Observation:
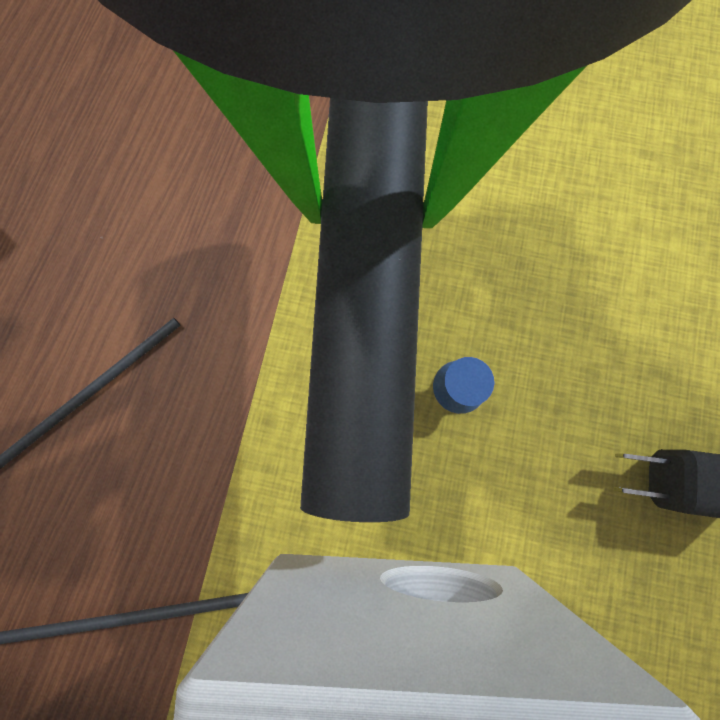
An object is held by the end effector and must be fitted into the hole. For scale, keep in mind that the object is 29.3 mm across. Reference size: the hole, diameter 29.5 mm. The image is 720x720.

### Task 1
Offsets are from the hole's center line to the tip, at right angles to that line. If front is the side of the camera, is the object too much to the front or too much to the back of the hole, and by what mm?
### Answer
Too much to the front, 6 mm.
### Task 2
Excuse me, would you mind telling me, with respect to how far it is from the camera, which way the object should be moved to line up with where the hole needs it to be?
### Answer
Farther from the camera
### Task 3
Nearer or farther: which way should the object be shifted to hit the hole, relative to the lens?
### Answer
Farther
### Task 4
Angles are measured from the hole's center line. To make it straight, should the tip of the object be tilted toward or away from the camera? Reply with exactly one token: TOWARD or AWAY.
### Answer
TOWARD
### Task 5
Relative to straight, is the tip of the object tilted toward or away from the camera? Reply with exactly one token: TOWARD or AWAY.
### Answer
AWAY
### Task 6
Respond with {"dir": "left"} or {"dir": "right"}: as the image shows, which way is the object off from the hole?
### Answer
{"dir": "left"}
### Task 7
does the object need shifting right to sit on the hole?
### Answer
yes
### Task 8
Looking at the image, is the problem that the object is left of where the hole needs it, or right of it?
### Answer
It's left of it.
